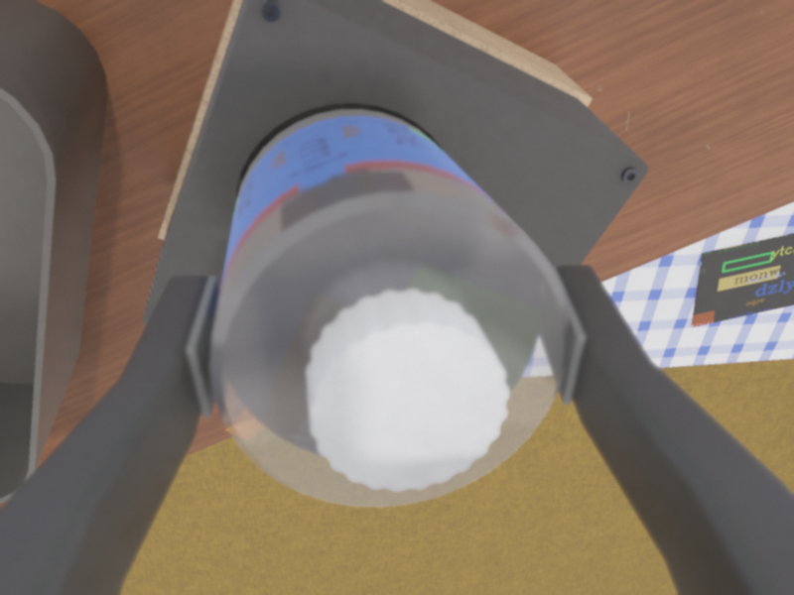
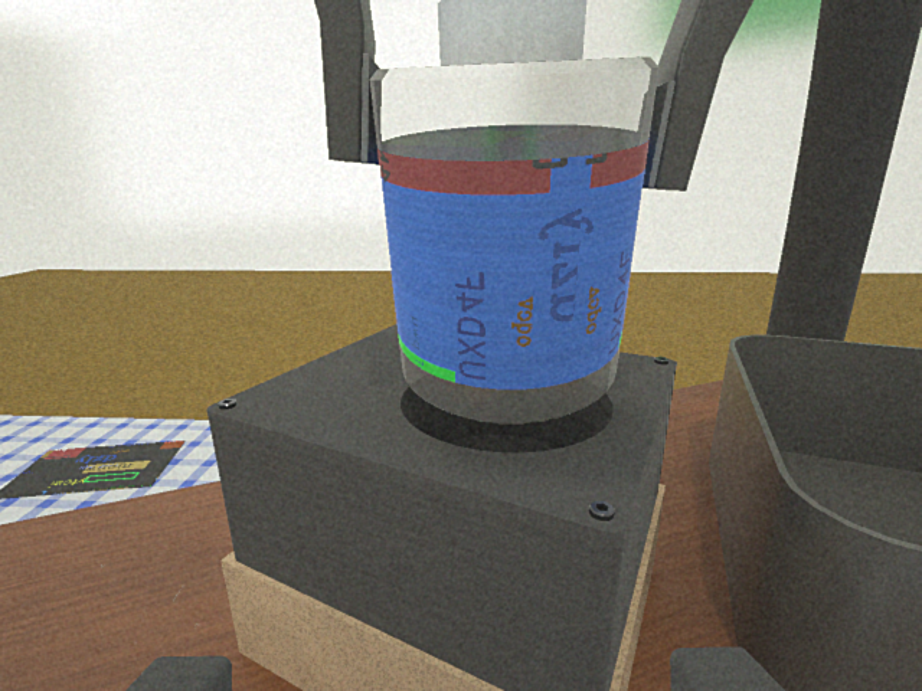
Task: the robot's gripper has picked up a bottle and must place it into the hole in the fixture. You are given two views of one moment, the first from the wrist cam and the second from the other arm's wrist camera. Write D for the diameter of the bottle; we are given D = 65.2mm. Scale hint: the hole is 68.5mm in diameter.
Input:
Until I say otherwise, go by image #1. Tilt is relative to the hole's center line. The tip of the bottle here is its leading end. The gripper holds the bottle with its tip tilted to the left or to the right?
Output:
The tip is tilted to the left.
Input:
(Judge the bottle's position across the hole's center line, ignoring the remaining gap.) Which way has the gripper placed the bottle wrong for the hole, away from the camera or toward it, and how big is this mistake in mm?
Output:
Toward the camera, 3.6 mm.
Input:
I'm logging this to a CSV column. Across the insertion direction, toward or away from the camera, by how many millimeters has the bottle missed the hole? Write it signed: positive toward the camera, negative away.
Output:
3.6
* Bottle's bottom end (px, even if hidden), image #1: (351, 224)
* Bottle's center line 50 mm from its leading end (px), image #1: (375, 298)
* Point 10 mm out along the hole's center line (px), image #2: (505, 369)
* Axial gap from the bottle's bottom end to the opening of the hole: 13.8 mm
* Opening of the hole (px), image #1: (348, 212)
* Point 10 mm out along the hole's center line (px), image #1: (351, 228)
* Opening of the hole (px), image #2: (505, 398)
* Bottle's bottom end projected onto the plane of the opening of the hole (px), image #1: (347, 202)
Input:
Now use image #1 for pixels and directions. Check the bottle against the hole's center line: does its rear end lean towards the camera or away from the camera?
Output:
Towards
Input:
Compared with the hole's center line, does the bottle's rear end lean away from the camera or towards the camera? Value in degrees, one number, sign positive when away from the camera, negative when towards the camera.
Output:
-10
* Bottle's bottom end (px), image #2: (507, 362)
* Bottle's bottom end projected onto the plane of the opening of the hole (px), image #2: (506, 403)
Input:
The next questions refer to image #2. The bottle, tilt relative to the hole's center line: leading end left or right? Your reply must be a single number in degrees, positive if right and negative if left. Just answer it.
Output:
1
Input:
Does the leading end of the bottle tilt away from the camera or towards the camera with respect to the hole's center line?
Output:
Away
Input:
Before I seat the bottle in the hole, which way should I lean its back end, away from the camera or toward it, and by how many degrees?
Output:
Away from the camera, by 11 degrees.
